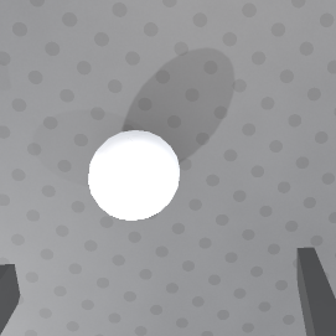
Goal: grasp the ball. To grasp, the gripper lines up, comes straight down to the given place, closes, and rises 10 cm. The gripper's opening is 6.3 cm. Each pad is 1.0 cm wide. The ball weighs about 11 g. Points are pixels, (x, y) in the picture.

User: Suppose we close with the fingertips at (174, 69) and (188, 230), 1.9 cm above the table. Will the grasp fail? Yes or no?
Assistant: Yes
